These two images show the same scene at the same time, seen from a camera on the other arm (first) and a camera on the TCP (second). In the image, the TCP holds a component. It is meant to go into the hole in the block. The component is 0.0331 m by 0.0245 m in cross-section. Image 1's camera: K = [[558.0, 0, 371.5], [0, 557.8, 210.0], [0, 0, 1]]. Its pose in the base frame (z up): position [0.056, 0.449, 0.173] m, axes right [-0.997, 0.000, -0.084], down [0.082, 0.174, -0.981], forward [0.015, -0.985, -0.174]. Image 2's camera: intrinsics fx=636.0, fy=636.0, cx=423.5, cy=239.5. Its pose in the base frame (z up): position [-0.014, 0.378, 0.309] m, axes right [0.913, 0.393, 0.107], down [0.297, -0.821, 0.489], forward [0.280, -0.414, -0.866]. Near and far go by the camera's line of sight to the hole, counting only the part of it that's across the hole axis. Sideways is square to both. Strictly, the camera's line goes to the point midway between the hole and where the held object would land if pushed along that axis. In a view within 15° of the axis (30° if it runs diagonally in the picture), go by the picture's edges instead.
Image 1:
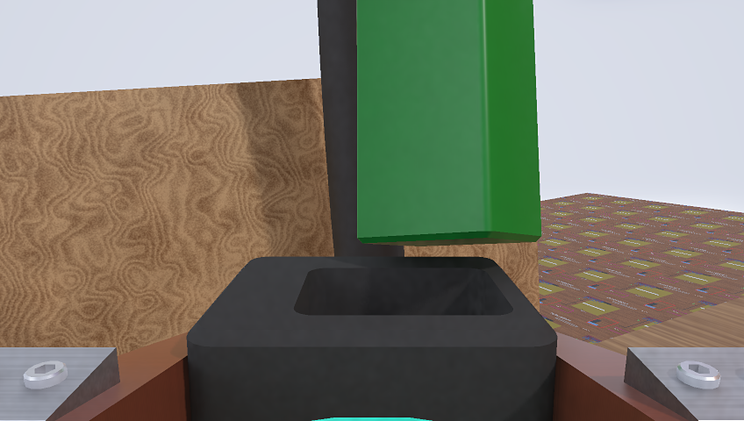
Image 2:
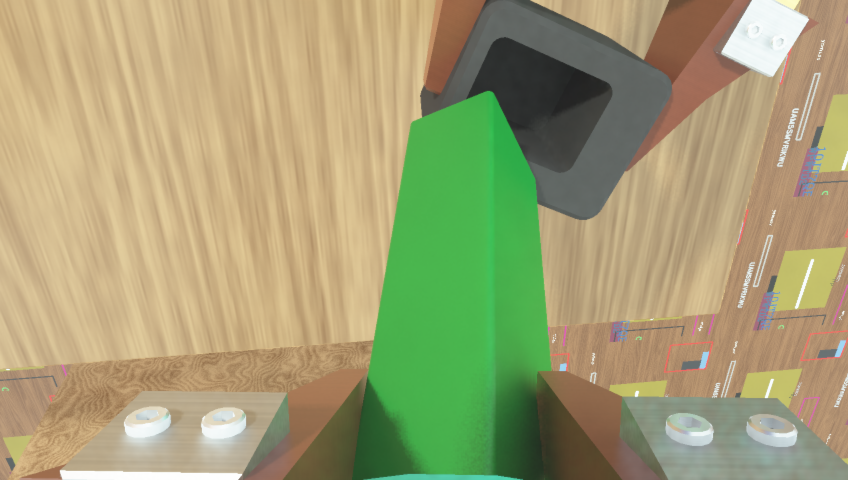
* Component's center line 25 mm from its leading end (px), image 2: (472, 207)
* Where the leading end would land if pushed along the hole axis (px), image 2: (472, 145)

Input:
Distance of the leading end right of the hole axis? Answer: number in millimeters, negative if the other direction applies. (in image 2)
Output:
-19.8
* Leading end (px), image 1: (448, 242)
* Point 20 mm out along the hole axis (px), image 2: (548, 131)

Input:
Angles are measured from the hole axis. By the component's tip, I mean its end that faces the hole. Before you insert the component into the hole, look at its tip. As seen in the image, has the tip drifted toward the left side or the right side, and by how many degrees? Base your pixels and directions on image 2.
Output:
The right side, 12 degrees
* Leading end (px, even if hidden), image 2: (474, 151)
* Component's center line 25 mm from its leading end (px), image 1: (446, 130)
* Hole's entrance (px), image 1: (400, 288)

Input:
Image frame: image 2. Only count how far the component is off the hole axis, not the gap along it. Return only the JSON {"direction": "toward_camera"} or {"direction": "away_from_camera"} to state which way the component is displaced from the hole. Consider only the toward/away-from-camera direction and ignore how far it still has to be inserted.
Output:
{"direction": "away_from_camera"}

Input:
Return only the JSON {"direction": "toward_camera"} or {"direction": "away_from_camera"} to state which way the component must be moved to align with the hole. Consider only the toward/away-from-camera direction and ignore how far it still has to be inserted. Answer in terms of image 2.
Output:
{"direction": "toward_camera"}
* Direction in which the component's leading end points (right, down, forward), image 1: [0.00, 0.99, -0.11]

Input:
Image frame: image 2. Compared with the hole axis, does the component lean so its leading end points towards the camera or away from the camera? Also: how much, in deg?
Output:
11 degrees towards

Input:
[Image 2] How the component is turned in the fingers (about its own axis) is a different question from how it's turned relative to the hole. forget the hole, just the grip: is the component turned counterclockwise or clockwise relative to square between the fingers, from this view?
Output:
counterclockwise

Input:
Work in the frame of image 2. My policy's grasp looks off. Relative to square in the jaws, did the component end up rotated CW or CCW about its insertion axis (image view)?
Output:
CCW
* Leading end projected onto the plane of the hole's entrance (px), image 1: (447, 265)
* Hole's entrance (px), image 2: (533, 108)
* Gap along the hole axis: 5.1 mm
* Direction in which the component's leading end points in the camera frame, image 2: [0.08, -0.67, 0.73]
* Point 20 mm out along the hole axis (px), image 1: (401, 183)

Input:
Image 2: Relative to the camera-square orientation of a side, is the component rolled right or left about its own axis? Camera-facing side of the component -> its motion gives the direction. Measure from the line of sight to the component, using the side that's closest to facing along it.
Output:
Left

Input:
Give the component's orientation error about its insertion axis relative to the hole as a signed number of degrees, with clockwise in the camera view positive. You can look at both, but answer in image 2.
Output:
40°

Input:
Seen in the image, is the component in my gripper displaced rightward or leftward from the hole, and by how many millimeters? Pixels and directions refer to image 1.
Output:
Rightward, 9.6 mm

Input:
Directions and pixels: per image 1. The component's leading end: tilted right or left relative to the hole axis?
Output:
Right
